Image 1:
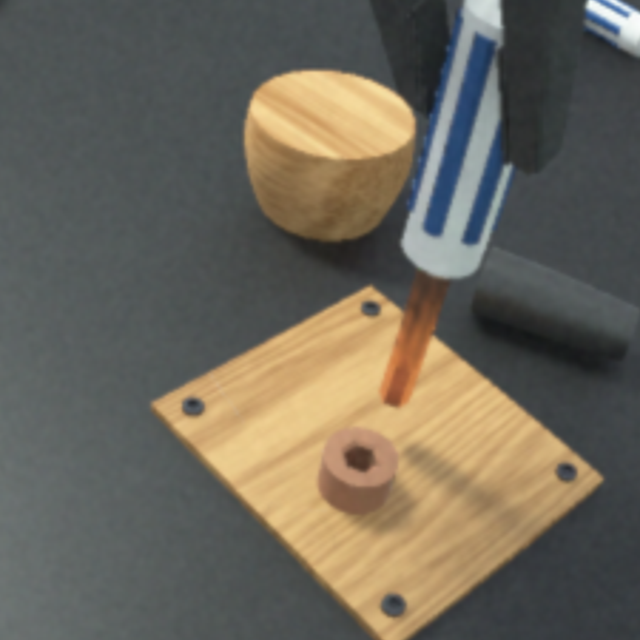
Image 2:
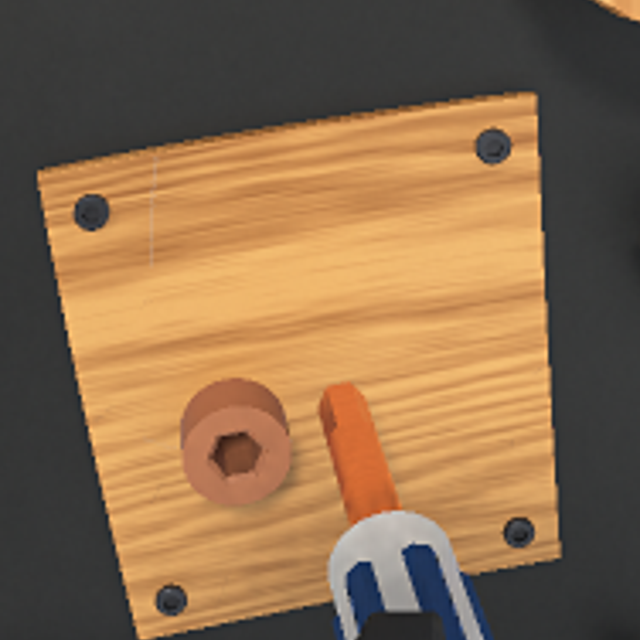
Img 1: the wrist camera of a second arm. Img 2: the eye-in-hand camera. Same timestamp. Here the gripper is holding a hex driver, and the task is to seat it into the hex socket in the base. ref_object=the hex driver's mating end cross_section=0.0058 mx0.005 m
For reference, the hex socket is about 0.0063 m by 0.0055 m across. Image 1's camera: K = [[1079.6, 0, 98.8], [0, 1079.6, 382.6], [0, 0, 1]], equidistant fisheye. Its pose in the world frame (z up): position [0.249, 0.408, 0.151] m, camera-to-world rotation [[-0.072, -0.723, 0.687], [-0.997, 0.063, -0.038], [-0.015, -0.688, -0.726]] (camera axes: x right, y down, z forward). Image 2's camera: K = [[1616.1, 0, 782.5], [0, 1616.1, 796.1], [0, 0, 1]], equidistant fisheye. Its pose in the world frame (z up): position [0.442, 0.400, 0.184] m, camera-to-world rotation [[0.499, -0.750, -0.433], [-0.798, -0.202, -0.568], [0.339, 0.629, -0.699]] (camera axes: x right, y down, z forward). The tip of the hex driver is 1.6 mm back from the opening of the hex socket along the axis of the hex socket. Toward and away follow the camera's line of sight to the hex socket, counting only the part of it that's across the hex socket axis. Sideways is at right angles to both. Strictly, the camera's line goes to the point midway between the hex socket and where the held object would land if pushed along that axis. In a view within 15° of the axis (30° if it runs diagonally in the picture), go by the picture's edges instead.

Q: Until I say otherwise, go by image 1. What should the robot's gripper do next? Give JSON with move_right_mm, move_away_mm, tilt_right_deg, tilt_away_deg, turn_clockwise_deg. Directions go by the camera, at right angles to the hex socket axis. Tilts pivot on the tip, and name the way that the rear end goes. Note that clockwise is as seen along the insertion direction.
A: {"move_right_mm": -2.9, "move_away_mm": -14.0, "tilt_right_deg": -3, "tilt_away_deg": 1, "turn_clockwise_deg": 2}
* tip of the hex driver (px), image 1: (393, 397)
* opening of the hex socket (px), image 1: (361, 456)
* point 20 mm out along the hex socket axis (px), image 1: (381, 375)
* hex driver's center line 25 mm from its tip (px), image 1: (426, 296)
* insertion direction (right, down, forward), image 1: [0.02, 0.69, 0.73]
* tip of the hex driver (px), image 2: (341, 401)
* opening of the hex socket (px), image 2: (237, 456)
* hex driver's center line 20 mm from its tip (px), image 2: (367, 488)
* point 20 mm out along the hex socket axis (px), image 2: (248, 541)
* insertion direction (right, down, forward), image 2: [-0.34, -0.63, 0.70]
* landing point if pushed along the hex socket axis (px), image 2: (339, 395)
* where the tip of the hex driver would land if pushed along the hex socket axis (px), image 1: (392, 403)

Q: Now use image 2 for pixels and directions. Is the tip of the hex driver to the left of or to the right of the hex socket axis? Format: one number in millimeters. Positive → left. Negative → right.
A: -13.4

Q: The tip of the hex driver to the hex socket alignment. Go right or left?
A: left

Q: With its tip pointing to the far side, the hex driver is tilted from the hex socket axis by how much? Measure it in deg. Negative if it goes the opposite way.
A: -2.6
